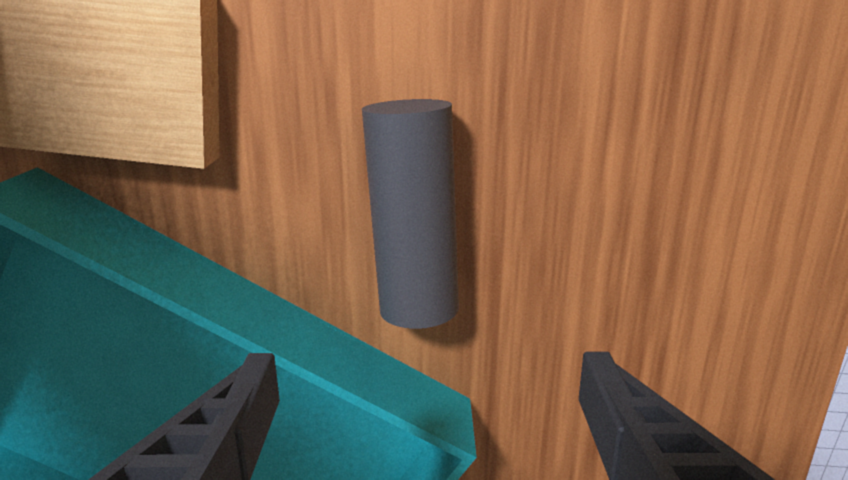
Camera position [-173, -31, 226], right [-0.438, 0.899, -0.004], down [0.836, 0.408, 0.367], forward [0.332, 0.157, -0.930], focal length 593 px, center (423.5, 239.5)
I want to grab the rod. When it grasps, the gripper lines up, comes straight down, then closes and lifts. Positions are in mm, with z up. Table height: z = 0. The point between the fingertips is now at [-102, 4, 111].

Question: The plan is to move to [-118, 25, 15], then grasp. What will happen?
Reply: A finger hits the rod on the way in.

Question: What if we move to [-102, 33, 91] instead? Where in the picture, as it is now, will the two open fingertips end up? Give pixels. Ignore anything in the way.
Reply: [396, 373] and [655, 372]

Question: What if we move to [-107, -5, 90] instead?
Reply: [269, 301] and [538, 300]

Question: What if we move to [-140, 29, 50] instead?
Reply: [443, 200] and [667, 199]

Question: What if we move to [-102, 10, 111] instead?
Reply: [301, 386] and [602, 385]

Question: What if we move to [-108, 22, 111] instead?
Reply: [362, 387] and [663, 386]

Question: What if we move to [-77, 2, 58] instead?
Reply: [283, 337] and [496, 336]

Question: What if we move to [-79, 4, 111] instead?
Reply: [244, 448] and [530, 447]

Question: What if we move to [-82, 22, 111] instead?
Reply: [318, 468] and [600, 467]
